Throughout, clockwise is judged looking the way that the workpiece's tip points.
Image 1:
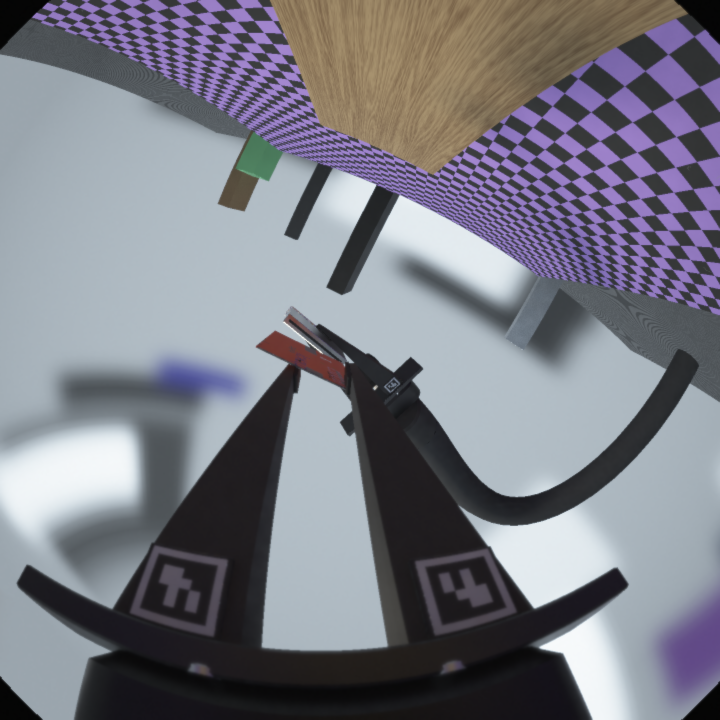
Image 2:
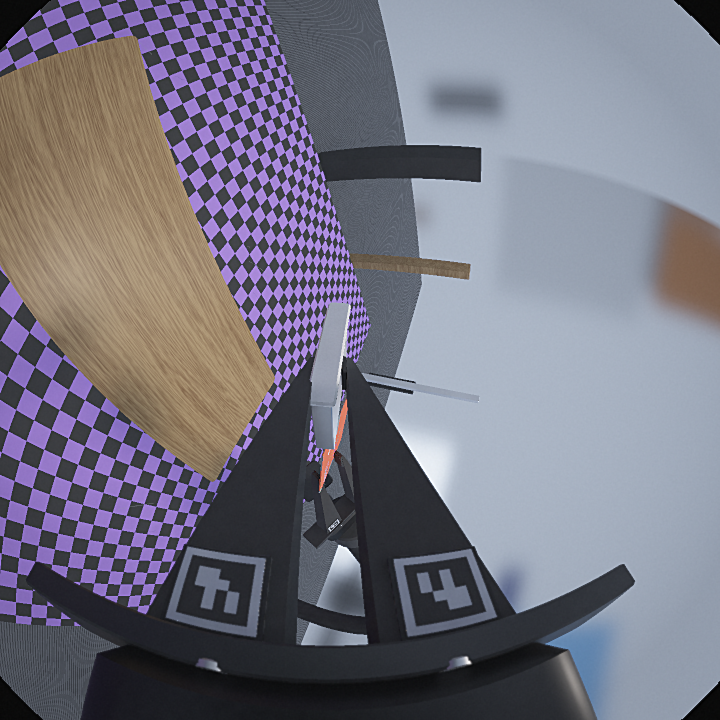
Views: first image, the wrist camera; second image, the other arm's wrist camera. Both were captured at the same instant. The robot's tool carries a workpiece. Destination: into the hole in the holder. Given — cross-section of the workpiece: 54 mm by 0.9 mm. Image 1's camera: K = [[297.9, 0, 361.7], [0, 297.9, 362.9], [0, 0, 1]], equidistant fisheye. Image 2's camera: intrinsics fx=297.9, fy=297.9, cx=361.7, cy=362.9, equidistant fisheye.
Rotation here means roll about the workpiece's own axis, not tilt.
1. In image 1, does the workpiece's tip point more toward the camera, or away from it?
away

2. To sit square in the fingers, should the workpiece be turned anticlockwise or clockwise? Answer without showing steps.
anticlockwise
